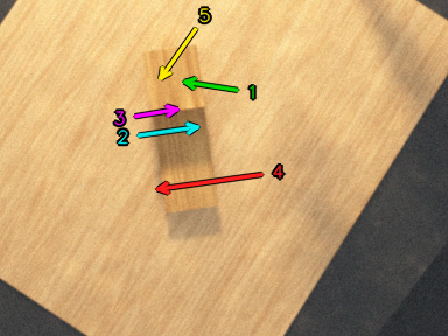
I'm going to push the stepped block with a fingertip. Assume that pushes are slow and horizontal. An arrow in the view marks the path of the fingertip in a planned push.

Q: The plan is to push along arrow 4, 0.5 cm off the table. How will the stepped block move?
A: It slides, and turns clockwise by about 30° (seen from above).
